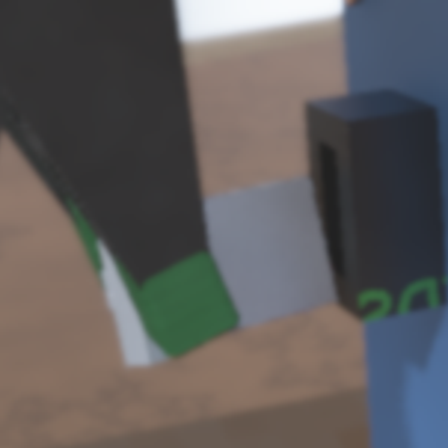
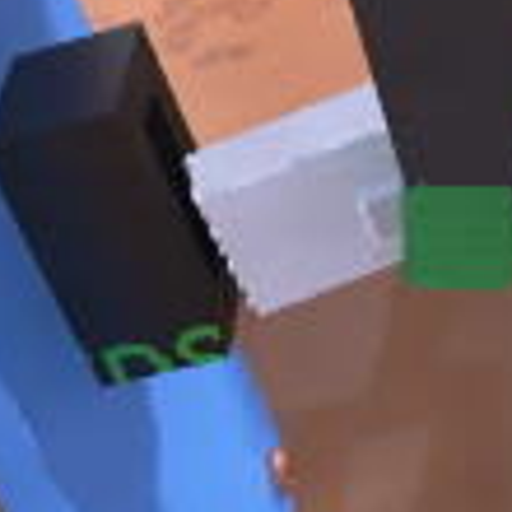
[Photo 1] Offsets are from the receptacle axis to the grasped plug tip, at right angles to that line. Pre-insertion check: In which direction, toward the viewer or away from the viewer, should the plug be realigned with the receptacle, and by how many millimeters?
Toward the viewer, 2.9 mm
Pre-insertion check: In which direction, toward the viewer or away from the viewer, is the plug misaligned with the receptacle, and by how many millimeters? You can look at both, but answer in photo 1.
Away from the viewer, 2.9 mm
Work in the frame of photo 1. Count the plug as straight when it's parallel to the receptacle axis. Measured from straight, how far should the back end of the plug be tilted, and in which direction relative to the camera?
12°, away from the camera
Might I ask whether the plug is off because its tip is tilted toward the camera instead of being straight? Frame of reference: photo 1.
No
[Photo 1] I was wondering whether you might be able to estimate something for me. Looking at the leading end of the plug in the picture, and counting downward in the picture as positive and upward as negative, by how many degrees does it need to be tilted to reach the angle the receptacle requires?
+3°
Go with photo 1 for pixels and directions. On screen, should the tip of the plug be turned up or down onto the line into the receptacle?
down
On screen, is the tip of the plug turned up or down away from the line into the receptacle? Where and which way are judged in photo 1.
up
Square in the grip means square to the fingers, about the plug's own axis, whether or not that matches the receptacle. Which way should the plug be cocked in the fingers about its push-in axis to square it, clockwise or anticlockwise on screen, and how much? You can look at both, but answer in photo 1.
clockwise, 17°
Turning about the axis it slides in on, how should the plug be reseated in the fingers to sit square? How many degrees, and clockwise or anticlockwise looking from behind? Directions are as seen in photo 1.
17 degrees clockwise
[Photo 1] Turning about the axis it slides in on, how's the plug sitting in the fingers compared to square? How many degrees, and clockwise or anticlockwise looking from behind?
17 degrees anticlockwise
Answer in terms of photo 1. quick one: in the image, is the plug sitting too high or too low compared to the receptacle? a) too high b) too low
b
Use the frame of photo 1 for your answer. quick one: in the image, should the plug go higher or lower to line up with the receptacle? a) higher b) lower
a
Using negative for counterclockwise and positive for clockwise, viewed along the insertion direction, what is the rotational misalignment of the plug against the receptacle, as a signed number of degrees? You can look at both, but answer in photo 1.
-17°
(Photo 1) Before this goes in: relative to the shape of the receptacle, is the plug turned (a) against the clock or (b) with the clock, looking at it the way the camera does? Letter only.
a
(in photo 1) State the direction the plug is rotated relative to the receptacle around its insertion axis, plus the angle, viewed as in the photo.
counterclockwise, 17°
